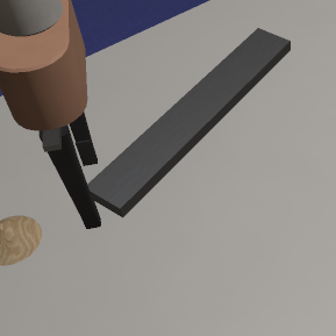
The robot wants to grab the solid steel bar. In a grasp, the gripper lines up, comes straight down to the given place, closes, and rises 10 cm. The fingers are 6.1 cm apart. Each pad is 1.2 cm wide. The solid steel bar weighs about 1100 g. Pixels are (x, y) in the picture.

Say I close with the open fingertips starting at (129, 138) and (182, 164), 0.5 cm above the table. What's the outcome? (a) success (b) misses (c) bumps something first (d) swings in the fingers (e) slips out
d
